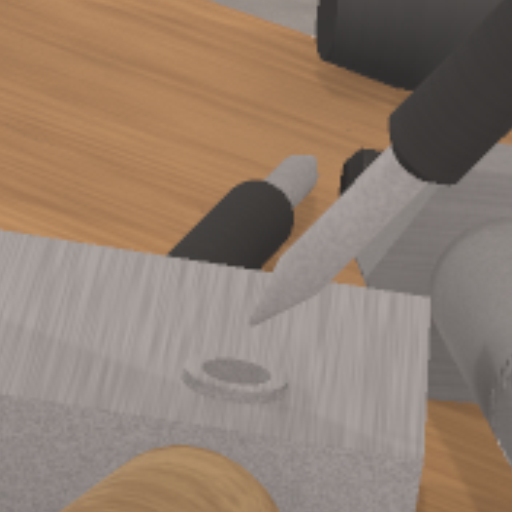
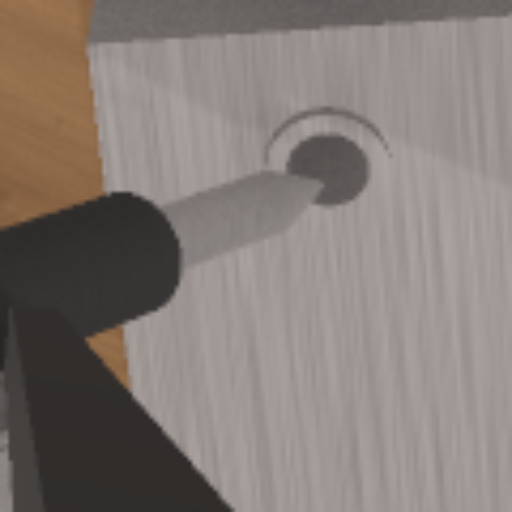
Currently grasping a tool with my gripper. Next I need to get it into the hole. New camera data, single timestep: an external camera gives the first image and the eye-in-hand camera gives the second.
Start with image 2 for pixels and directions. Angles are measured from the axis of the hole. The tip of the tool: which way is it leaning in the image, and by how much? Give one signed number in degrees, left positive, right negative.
-30°
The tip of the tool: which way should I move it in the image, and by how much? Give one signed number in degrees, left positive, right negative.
30°
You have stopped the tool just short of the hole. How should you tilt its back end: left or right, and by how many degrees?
Right, 30°
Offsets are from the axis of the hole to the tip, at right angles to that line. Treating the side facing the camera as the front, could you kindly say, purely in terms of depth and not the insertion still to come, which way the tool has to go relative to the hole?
Toward the back
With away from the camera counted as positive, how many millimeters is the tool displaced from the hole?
-2.0 mm
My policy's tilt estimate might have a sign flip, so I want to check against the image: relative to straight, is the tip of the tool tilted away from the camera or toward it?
The tip is tilted away from the camera.
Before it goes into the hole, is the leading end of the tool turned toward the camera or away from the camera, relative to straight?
away
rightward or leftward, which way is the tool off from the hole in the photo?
leftward
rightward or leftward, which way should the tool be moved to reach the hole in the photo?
rightward
